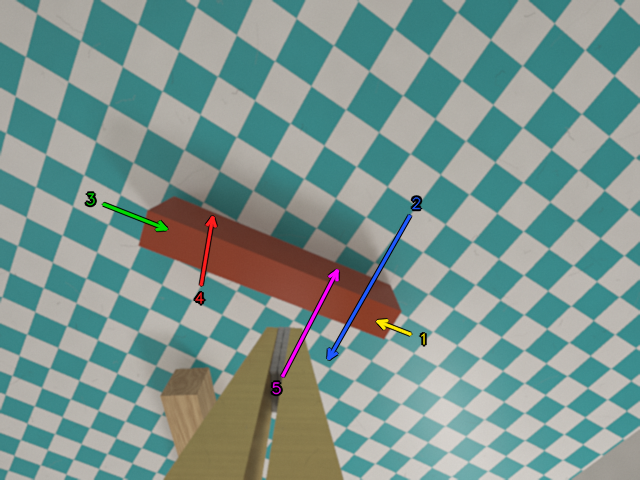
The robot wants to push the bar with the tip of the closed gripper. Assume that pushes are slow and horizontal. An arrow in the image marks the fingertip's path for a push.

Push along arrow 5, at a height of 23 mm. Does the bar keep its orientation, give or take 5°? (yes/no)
no
